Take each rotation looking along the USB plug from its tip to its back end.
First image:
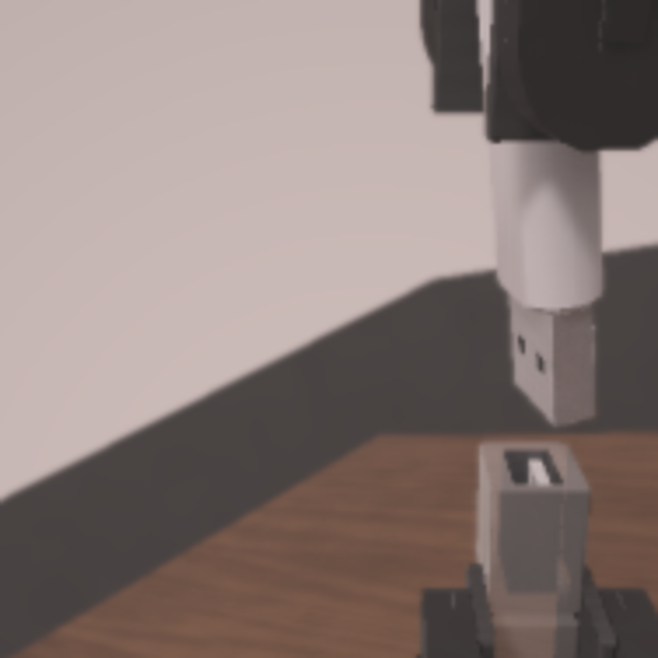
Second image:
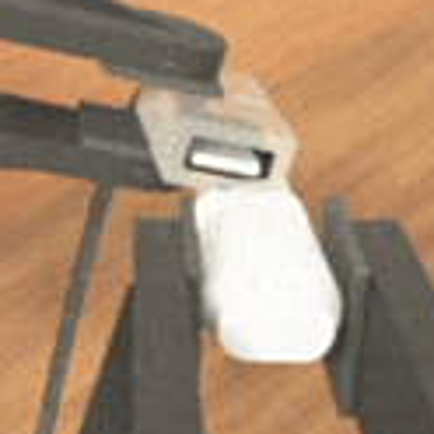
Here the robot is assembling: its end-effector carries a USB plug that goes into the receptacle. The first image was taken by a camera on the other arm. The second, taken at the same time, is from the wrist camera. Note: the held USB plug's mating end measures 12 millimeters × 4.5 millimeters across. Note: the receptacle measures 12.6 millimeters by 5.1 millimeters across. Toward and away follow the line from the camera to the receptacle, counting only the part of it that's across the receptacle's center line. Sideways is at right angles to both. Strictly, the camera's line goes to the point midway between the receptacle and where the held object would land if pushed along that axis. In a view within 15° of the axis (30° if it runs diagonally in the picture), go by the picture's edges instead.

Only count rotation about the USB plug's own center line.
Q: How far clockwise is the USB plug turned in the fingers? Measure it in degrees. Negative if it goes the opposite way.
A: 0
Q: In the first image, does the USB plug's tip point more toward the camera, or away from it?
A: Away
